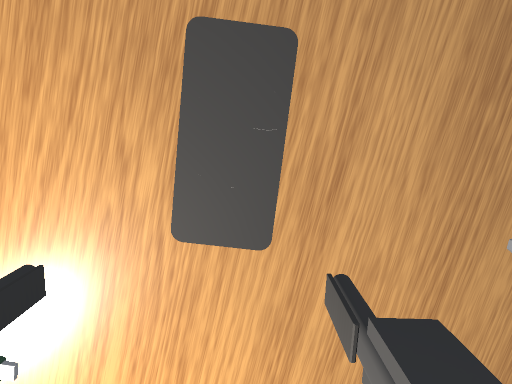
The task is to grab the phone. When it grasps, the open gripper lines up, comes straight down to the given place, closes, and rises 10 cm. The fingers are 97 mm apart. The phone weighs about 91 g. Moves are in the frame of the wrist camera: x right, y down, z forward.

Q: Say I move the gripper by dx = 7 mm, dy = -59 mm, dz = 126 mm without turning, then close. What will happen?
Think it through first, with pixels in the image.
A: Open fingertips: (167, 153) and (298, 158)
Their height above the table: 2 mm
Way in: clear.
The fingers overlap it by 7 mm from their tips.
Width at the pads: 76 mm
Once gripped, the pads press on it about 5° from head-on.
Weight: about 91 g
Center of mass: (231, 140), 11 mm horizontally from the middle of where it's gripped
The pads can hold that.
Answer: It's held firmly, and lifts cleanly.

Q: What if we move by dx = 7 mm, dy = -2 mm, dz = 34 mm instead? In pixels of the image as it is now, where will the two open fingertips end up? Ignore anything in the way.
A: (110, 255) and (324, 261)

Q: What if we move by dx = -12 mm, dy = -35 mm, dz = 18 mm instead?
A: (44, 179) and (285, 188)

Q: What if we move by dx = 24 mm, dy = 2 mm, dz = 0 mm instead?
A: (114, 286) and (393, 294)

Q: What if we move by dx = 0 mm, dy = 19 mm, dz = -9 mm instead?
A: (26, 348) and (331, 356)
